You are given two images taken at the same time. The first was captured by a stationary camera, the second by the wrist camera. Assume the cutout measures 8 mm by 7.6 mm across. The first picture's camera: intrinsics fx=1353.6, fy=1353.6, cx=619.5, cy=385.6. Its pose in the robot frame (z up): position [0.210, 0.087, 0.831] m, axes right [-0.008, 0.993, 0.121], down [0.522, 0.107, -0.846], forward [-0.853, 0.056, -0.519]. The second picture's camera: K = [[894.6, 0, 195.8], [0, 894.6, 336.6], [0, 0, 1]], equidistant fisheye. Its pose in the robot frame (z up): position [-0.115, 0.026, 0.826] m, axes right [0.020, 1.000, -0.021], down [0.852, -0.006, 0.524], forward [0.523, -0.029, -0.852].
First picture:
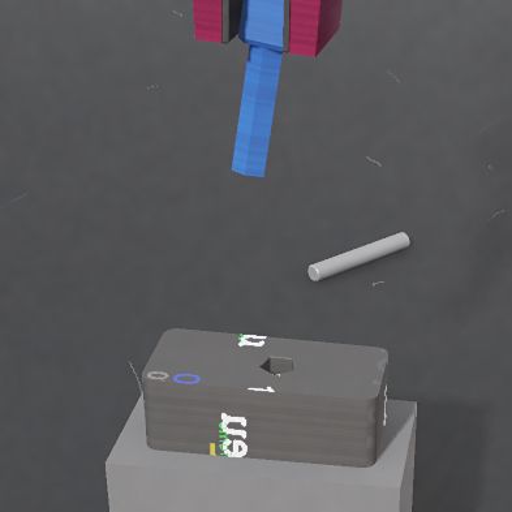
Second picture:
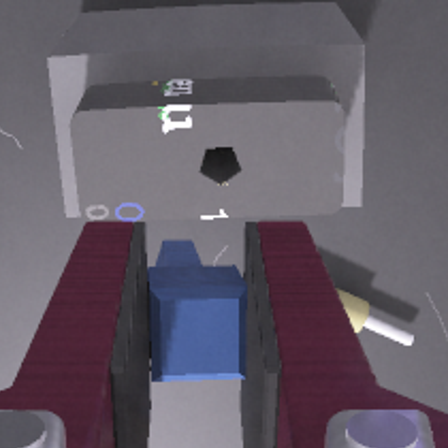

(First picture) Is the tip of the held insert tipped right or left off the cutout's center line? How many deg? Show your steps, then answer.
Tip at (248, 172)
30 mm back along its center line: (270, 29)
If it were straight, that would be at (245, 33)
The difference has a component of 24.5 px right
At about 5.1 px/mm, that's 24.5 / 5.1 = 4.8 mm
Its back end leans asin(4.8 / 30) = 9° that way, so its tip points left
So: 9 deg left

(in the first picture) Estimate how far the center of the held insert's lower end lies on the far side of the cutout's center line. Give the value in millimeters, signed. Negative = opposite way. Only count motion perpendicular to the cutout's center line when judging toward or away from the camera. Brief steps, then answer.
The first picture: tip at (248, 172), cutout at (278, 365)
The second picture: tip at (177, 259), cutout at (220, 164)
Let g be the gap along the axis, d the offset away from the first picture's camera, and s the offset to the right in the first picture
s ≈ -5.5 mm
In the first picture it looks 40.8 mm out along the axis: 0.85 g + 0.52 d + 0.01 s = 40.8
In the second picture it looks 13.7 mm out along the axis: 0.35 g - 0.91 d - 0.22 s = 13.7
Solving: g = 45.7 mm, d = 3.9 mm
So: 3.9

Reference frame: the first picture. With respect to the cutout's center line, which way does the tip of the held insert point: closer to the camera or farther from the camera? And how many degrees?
13 deg closer
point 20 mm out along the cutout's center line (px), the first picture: (277, 287)
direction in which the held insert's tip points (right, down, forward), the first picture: [-0.22, 0.94, 0.28]
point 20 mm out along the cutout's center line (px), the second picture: (220, 205)
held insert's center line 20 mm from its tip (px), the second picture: (187, 292)
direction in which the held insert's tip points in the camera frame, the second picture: [-0.08, -0.29, 0.95]
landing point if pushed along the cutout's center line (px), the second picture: (187, 152)
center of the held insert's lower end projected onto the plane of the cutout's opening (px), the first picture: (253, 356)
